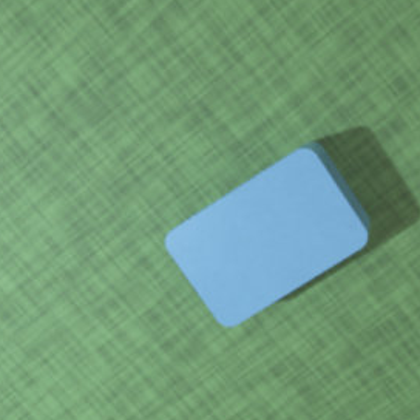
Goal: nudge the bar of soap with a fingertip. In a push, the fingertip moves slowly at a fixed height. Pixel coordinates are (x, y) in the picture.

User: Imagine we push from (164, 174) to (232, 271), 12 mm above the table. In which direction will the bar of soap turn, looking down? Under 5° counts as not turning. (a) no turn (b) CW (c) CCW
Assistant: c
